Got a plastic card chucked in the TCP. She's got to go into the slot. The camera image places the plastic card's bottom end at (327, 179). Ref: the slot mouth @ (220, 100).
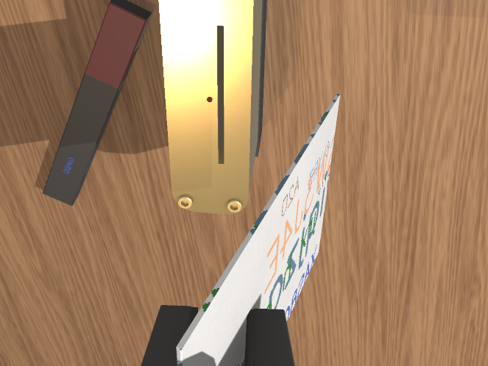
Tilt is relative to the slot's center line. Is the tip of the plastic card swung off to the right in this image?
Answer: Yes.
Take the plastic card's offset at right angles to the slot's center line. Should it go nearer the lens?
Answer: No
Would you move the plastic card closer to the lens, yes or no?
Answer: No
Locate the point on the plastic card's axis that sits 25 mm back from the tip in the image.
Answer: (299, 232)
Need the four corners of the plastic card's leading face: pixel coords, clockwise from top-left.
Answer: (336, 98), (339, 98), (319, 248), (316, 247)
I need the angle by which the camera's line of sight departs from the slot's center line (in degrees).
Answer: 29
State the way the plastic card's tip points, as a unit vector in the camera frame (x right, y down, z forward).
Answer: [0.40, -0.48, 0.78]
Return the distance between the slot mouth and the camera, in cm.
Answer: 20.0 cm
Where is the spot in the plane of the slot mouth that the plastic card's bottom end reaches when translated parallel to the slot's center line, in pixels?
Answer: (324, 103)
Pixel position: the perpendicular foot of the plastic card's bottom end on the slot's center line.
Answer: (199, 172)
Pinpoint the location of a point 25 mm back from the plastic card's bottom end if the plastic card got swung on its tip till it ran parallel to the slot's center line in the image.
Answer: (329, 239)
